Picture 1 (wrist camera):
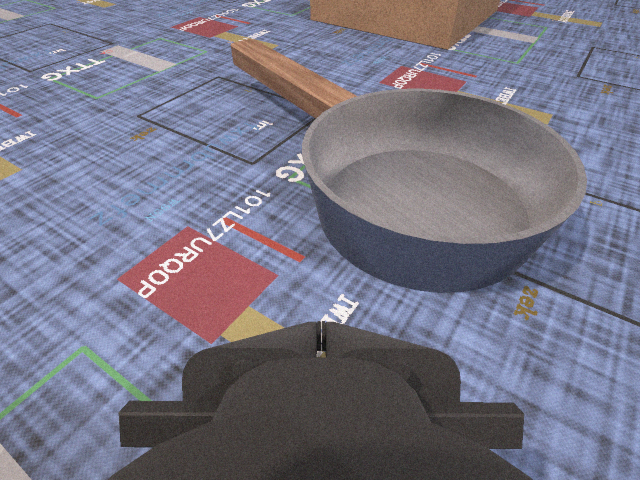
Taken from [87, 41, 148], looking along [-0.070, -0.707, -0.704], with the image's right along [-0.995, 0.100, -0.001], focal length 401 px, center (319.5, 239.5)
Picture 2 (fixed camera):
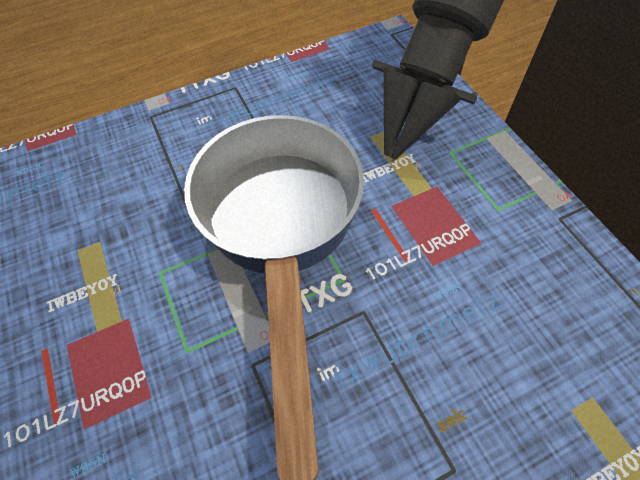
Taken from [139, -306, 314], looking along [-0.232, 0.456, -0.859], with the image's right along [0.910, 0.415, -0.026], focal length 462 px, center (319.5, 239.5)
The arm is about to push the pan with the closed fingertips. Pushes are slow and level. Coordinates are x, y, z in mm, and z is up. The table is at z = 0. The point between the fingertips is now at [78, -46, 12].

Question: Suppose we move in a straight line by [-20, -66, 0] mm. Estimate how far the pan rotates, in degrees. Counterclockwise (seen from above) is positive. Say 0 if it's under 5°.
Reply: -9

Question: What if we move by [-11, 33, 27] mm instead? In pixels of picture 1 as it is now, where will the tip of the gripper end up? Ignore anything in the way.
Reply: [370, 371]

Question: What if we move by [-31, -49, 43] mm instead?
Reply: [383, 162]

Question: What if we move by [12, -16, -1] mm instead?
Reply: [288, 299]

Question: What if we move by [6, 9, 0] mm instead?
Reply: [309, 350]
